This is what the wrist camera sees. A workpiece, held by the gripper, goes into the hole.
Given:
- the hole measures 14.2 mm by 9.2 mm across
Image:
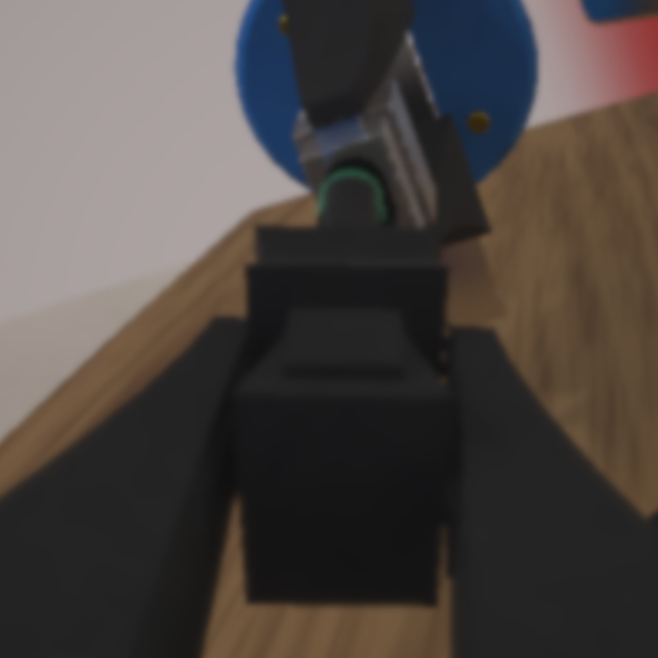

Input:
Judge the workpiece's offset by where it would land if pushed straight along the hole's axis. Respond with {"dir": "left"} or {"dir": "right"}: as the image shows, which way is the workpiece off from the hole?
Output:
{"dir": "left"}
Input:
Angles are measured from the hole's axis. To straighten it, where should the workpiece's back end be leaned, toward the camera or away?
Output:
It should be leaned away from the camera.
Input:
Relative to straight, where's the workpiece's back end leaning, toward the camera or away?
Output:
It's leaning toward the camera.
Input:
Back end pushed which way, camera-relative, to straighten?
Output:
Away from the camera.
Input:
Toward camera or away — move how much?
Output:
1.6 mm away from the camera.
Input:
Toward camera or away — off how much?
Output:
1.6 mm toward the camera.
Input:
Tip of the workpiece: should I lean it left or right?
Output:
Right.
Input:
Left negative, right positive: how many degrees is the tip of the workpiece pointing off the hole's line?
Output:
-3°
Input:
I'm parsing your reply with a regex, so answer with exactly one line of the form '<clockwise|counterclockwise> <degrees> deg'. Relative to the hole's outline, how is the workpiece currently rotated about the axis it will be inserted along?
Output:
clockwise 21 deg
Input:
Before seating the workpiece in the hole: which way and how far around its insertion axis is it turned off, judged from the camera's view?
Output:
clockwise 21°
